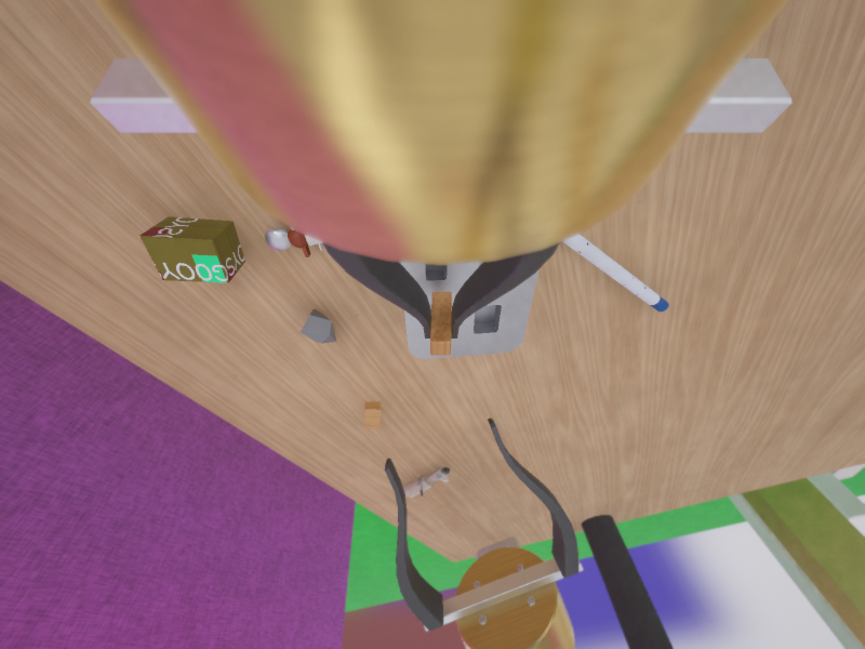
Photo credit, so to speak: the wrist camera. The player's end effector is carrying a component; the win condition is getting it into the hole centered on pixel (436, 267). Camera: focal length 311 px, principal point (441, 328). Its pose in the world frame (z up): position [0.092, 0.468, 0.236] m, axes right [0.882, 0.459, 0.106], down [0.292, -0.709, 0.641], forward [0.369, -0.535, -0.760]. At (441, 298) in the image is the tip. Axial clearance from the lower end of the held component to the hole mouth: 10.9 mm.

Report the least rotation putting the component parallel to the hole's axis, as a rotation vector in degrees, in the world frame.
[-20, -3, 0]
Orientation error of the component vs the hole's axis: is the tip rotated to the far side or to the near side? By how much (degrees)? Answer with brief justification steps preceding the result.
If it were straight, the component would be seen about 35° from end-on
It's seen about 54° from end-on
Its tail end leans 54 - 35 = 19° to the far side, so its tip points to the near side
Answer: Near side, 19°
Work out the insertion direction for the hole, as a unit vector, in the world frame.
[0.00, 0.00, -1.00]
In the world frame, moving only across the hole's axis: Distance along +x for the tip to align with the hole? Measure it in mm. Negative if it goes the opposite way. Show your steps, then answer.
Move right ≈ 0.1 mm, along [0.80, 0.59, 0.00]
Move to the far side ≈ -13.0 mm, along [0.59, -0.80, 0.00]
x: 0.1 × 0.8 + -13.0 × 0.59 = -7.6 mm
Answer: -7.6
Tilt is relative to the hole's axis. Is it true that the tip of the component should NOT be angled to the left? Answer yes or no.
no
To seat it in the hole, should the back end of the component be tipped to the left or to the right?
right
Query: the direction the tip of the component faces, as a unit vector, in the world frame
[-0.04, 0.35, -0.94]
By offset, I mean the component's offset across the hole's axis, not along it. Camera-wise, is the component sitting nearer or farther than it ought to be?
farther
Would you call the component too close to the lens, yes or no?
No
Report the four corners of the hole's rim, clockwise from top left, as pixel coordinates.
(424, 254), (447, 253), (446, 279), (425, 280)
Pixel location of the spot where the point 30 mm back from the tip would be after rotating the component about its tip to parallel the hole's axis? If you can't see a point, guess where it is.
(448, 335)
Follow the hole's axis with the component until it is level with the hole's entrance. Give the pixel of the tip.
(439, 287)
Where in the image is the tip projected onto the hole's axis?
(438, 278)
